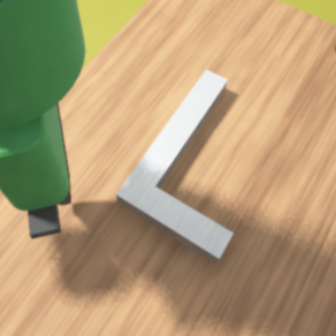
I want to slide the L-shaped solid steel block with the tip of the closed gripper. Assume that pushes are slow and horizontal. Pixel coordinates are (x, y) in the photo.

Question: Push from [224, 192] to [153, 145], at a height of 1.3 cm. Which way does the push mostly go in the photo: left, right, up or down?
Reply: left

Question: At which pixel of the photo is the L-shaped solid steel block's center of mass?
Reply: [178, 163]

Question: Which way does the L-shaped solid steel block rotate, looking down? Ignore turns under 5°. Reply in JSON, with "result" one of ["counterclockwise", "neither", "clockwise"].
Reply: {"result": "neither"}
